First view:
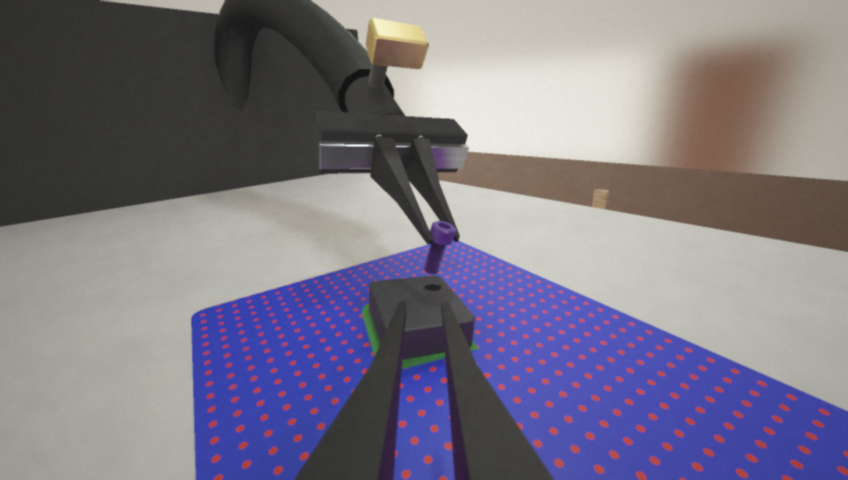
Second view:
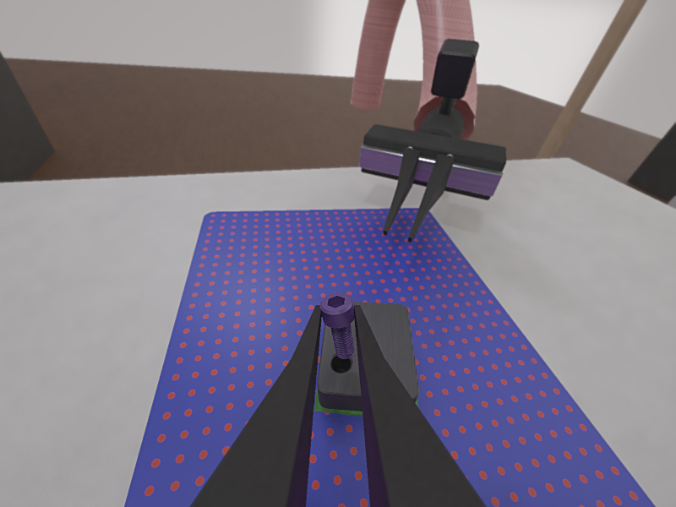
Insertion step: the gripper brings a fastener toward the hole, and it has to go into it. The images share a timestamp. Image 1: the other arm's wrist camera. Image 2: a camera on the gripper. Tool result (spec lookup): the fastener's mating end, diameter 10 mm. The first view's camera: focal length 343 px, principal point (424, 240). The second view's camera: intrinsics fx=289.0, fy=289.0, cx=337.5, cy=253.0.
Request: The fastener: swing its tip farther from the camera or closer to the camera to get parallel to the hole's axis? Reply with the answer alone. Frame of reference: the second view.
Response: Farther
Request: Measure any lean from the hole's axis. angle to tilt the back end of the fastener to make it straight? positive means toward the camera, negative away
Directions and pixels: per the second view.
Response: +11°
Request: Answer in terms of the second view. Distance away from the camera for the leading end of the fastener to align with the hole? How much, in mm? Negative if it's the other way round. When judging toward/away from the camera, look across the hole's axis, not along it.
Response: 0.4
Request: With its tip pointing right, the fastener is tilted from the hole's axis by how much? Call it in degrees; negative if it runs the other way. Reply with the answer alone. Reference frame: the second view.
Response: 8
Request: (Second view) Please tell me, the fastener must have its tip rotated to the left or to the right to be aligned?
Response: To the left.
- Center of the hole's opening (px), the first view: (432, 286)
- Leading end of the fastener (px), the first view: (430, 270)
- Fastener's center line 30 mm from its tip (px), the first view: (443, 230)
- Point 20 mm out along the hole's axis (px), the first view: (434, 258)
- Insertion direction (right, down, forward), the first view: [-0.05, 0.94, 0.33]
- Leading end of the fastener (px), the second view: (345, 351)
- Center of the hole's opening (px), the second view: (341, 362)
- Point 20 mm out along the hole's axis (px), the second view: (341, 341)
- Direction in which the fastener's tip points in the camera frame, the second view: [0.14, 0.87, 0.48]
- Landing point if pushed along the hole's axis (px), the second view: (344, 363)
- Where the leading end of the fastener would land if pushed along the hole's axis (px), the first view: (429, 286)
